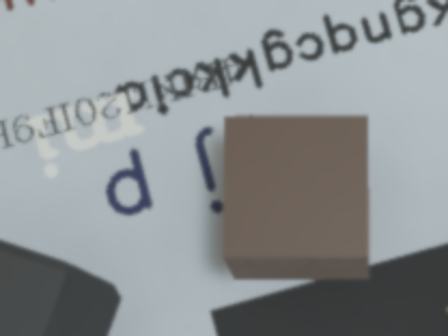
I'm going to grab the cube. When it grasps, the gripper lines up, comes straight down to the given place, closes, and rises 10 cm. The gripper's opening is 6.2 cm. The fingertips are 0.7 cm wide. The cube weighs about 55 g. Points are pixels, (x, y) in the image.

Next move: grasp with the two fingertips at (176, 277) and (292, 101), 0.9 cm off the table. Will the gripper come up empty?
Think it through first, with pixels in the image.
Way in: clear.
The fingers overlap it by 3.1 cm from their tips.
They meet a corner or a slope.
That's too steep for friction to hold.
Answer: Yes
